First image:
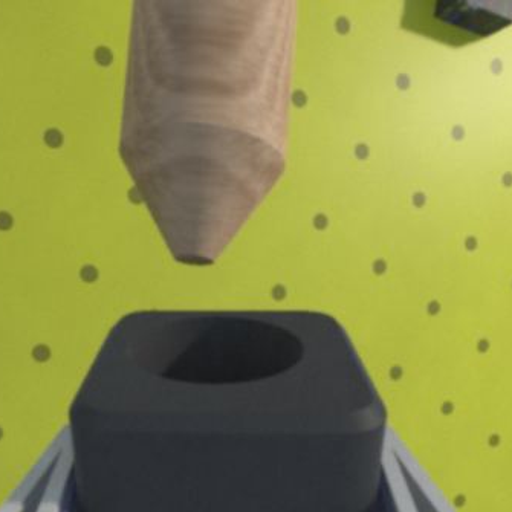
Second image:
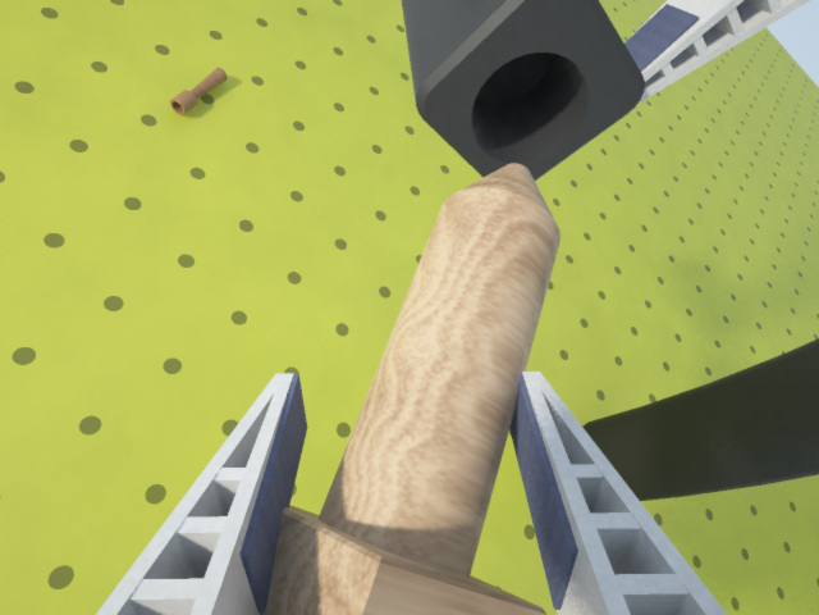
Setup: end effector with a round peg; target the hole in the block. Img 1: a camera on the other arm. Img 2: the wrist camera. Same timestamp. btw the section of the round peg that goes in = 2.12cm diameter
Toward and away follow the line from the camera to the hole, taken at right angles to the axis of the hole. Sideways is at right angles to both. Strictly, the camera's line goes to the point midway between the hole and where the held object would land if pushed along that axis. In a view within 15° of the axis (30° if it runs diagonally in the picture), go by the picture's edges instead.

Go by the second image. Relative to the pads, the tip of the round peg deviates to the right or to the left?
Right

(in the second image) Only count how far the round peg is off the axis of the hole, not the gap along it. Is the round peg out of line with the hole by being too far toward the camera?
No

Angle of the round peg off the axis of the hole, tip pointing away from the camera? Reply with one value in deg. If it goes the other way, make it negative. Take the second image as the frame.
-4

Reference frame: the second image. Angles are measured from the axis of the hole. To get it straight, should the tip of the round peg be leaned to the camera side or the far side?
Lean it 4° to the far side.

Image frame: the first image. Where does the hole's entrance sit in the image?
[216, 345]

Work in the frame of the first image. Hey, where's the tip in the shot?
[193, 260]

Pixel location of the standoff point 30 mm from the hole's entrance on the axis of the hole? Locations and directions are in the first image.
[214, 69]

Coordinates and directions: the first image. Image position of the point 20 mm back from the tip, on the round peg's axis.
[207, 107]

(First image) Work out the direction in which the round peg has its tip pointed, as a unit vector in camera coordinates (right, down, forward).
[-0.08, 0.99, -0.07]

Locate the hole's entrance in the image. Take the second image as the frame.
[529, 112]

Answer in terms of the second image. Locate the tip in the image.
[516, 173]

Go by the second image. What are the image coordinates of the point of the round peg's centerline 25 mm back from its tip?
[477, 289]

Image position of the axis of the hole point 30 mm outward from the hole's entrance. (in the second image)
[574, 217]

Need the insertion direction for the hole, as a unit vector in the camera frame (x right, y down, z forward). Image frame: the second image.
[-0.06, -0.76, 0.65]

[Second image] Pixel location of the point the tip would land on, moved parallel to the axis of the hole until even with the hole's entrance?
[507, 147]

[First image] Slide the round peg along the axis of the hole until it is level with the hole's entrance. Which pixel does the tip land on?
[195, 326]
